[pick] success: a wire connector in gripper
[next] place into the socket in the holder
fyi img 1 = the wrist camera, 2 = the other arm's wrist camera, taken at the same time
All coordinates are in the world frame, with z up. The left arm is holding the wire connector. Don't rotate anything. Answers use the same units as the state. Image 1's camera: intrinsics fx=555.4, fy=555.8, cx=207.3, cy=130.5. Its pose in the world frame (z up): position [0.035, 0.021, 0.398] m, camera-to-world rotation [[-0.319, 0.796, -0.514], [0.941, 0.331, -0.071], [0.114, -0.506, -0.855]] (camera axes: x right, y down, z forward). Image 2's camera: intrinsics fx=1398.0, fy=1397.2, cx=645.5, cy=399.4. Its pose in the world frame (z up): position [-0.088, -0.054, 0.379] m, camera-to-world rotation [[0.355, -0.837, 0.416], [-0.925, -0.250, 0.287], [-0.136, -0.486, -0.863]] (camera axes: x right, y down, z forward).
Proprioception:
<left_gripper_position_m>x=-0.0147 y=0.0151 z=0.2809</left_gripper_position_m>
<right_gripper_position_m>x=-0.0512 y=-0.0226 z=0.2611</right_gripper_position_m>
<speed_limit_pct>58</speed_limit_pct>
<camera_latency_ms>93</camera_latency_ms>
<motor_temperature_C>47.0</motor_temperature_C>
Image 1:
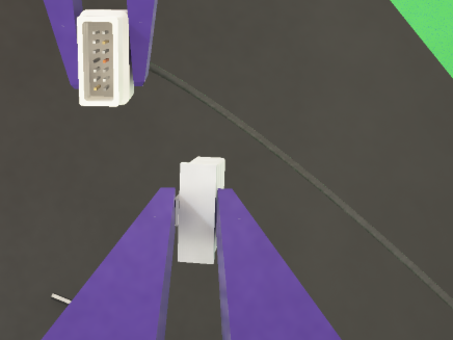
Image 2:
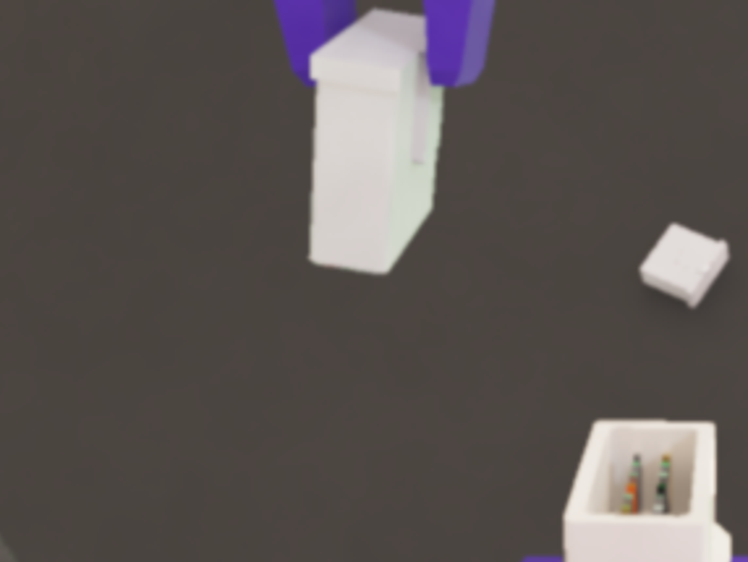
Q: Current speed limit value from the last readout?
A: 58%

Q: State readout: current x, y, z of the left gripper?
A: x=-0.0147 y=0.0151 z=0.2809
